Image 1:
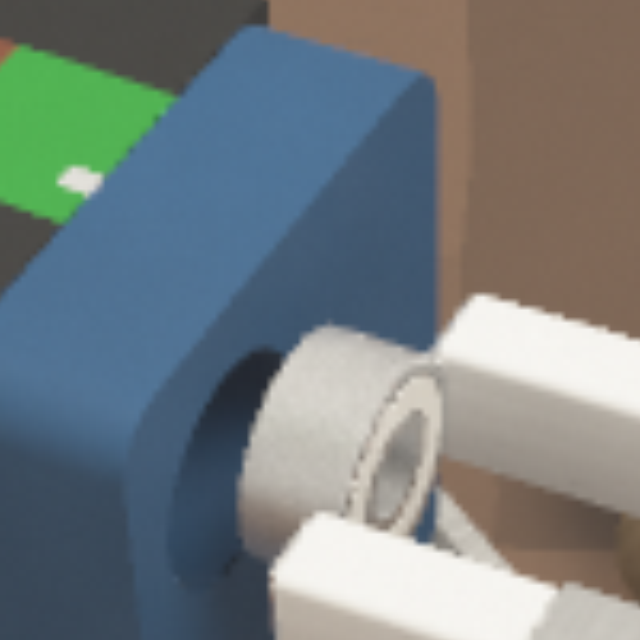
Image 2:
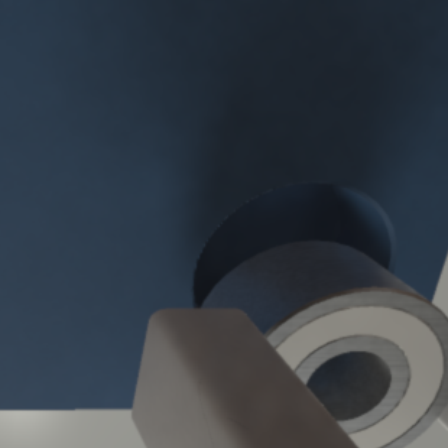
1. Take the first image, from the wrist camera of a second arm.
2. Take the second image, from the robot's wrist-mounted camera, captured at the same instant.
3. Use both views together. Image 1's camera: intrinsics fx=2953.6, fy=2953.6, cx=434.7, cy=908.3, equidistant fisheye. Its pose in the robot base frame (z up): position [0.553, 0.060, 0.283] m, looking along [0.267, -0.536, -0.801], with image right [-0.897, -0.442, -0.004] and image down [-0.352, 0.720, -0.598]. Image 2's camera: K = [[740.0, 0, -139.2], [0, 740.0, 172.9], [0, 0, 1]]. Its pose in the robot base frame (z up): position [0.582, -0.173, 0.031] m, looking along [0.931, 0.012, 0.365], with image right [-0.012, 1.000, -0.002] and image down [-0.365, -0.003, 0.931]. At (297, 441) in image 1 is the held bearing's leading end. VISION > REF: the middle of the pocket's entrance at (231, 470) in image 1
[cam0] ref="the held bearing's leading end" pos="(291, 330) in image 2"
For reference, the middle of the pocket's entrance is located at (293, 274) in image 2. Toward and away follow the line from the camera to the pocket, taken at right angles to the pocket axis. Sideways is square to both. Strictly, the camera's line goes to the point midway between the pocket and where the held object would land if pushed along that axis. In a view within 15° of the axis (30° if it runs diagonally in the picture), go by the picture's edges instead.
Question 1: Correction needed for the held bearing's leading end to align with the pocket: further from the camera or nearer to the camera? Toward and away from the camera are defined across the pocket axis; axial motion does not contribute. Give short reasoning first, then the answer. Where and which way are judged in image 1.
Image 1: leading end at (297, 441), pocket at (231, 470)
Image 2: leading end at (291, 330), pocket at (293, 274)
Let g be the gap along the axis, d the offset away from image 1's camera, and s the offset downward in image 1
s ≈ -4.8 mm
In image 1 it looks 5.2 mm out along the axis: 0.93 g + 0.38 d = 5.2
In image 2 it looks 4.5 mm out along the axis: 0.66 g - 0.74 d + 0.12 s = 4.5
Solving: g = 6.2 mm, d = -1.4 mm
Answer: further
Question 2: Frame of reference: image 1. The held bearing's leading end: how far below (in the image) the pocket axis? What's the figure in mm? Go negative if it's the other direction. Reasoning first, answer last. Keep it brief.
Leading end at (297, 441), pocket at (231, 470)
Gap along the axis ≈ 6.1 mm
Pushed straight in, it lands at (242, 423)
Its miss has a component of 48.2 px toward the top of the picture
Scale that way ≈ 10.1 px/mm
Offset = 48.2 / 10.1 = 4.8 mm
Answer: -4.8
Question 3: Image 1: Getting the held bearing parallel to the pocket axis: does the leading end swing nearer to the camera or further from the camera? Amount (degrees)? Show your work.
If it were straight, the held bearing would be seen about 69° from end-on
It's seen about 69° from end-on
Its back end leans 69 - 69 = 0°
Answer: 0°
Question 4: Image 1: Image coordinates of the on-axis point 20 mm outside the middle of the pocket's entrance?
(412, 533)
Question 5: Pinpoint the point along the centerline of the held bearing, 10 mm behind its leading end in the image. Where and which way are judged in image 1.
(388, 473)
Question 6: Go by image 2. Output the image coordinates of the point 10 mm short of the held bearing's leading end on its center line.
(343, 382)
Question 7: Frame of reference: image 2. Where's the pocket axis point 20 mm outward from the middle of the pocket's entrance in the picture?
(403, 372)
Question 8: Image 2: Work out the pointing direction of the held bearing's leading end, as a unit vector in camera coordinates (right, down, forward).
[-0.01, -0.37, 0.93]
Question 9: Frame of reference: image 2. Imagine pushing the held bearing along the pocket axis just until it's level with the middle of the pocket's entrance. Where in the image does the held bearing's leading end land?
(265, 303)
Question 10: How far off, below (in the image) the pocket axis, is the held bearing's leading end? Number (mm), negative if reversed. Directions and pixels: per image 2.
4.9
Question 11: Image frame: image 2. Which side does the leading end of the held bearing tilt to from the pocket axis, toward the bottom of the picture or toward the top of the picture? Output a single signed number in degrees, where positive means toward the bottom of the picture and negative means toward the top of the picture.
0
